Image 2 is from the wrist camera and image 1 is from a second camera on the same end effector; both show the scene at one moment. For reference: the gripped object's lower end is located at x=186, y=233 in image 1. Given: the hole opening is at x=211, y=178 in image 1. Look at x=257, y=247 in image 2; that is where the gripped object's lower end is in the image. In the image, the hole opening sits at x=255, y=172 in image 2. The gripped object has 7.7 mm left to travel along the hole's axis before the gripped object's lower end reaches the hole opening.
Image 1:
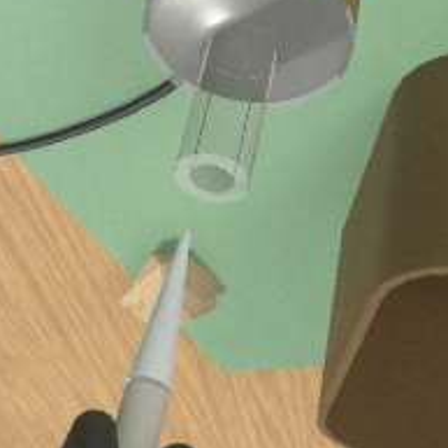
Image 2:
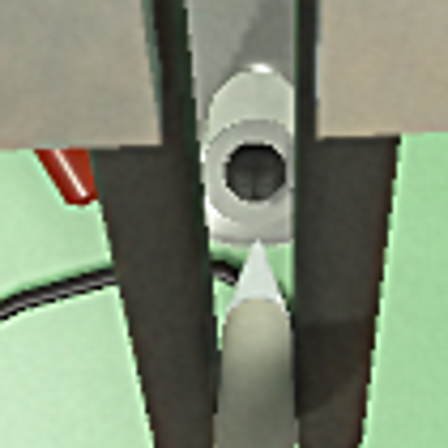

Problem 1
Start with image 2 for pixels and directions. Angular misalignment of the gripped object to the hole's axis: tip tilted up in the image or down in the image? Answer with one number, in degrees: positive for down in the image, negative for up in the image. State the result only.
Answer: 0
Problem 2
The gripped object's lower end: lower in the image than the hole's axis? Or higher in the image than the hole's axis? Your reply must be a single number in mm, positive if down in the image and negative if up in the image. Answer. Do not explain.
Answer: 7.5
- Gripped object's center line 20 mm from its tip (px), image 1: x=162, y=328
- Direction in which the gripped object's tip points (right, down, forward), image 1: [0.26, -0.79, 0.56]
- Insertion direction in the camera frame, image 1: [0.26, -0.79, 0.56]
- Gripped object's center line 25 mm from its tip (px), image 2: x=256, y=310
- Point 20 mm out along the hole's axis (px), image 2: x=254, y=214
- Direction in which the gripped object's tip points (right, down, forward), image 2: [0.11, -0.40, 0.91]
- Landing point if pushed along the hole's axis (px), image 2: x=257, y=230
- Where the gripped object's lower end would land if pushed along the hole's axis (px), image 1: x=194, y=199
